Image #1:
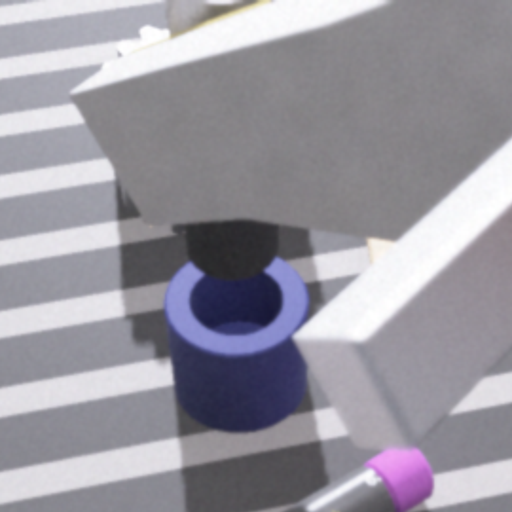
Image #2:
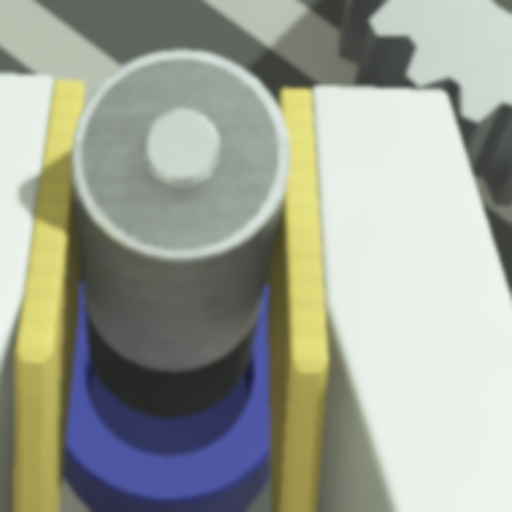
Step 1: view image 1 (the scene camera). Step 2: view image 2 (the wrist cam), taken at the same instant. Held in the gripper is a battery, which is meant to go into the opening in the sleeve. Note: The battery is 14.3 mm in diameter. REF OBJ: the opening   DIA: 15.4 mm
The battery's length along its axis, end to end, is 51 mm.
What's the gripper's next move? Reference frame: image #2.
It's lined up and straight, so guide it straight in.
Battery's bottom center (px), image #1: [232, 248]
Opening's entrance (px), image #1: [236, 299]
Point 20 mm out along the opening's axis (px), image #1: [231, 210]
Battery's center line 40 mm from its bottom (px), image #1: [222, 32]
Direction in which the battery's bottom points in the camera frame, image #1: [-0.01, 0.58, 0.81]
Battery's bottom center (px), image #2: [170, 334]
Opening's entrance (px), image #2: [169, 368]
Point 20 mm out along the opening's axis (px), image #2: [171, 313]
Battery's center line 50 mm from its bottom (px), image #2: [181, 151]
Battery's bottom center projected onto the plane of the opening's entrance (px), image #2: [169, 365]
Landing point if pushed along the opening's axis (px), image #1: [235, 299]
